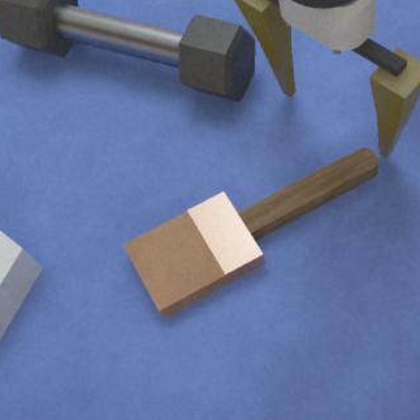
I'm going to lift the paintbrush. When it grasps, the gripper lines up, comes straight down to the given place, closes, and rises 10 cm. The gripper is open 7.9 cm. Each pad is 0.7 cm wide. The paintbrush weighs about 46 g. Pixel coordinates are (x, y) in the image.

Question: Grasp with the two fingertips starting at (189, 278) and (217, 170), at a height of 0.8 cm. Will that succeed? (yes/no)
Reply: no
